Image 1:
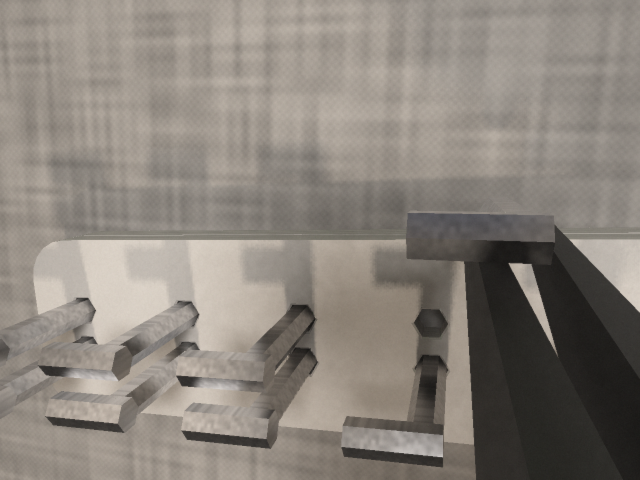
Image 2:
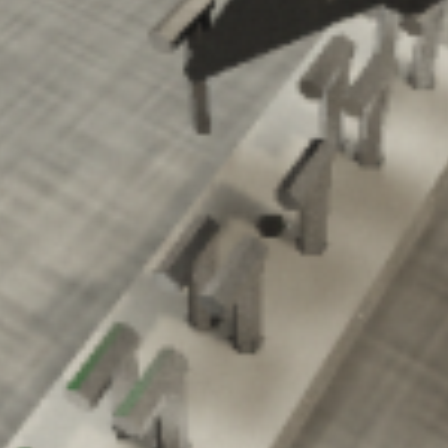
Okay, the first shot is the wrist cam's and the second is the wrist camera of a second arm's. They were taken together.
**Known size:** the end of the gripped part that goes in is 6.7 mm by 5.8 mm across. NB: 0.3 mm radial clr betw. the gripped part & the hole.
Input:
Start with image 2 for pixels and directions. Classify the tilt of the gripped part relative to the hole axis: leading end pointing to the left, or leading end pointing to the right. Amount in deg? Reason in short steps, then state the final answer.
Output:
Leading end at [204, 126]
30 mm back along its center line: [197, 33]
If it were straight, that would be at [201, 35]
The difference has a component of 4.7 px to the left
At about 4.52 px/mm, that's 4.7 / 4.52 = 1.0 mm
Its rear end leans asin(1.0 / 30) = 2° that way, so its leading end points to the right
Answer: right, 2°

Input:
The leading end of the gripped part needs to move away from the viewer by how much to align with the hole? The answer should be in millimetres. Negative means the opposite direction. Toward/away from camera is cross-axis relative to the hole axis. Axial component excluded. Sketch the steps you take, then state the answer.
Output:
Image 2: leading end at [204, 126], hole at [270, 224]
Image 1: leading end at [496, 211], hole at [430, 323]
Let g be the gap along the axis, d the offset away from image 2's camera, and s the offset to the right in image 2
s ≈ -15.5 mm
In image 2 it looks 23.1 mm out along the axis: 0.61 g + 0.79 d + 0.03 s = 23.1
In image 1 it looks -23.0 mm out along the axis: 0.33 g - 0.59 d + 0.74 s = -23.0
Solving: g = 7.7 mm, d = 23.9 mm
Answer: -23.9

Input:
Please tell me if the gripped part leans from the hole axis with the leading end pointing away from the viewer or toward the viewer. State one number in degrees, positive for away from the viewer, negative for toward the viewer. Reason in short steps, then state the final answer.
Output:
If it were straight, the gripped part would be seen about 42° from end-on
It's seen about 43° from end-on
Its rear end leans 43 - 42 = 1° away from the viewer, so its leading end points toward the viewer
Answer: -1
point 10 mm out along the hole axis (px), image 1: [428, 340]
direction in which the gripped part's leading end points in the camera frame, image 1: [0.25, -0.13, 0.96]
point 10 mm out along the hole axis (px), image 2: [271, 197]
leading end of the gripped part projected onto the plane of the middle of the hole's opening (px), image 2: [205, 146]
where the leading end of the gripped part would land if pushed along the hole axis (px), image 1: [493, 207]

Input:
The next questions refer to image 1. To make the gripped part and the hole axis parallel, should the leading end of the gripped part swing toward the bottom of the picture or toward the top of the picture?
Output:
up
